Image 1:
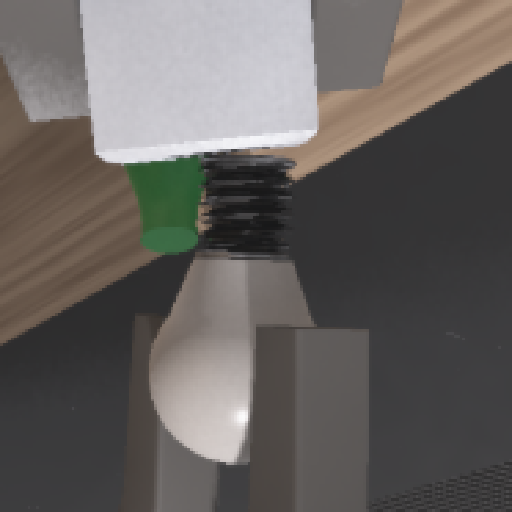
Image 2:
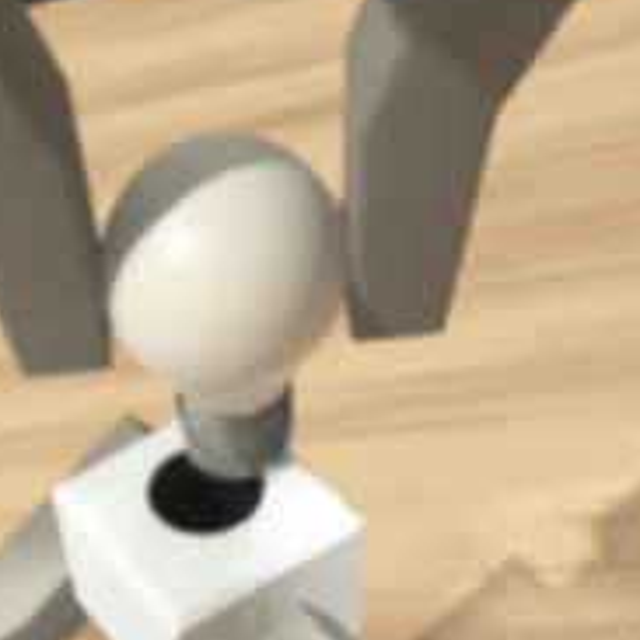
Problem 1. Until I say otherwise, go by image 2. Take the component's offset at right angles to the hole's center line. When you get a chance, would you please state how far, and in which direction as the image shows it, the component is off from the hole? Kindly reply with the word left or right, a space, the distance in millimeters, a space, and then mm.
right 3.8 mm

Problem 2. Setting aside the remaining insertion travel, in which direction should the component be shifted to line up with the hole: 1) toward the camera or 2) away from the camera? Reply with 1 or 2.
1

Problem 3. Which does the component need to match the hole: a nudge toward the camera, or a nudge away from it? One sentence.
It needs a nudge toward the camera.

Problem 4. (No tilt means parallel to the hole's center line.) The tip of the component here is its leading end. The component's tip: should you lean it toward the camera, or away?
toward

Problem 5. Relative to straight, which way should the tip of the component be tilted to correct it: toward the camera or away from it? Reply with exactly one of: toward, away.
toward
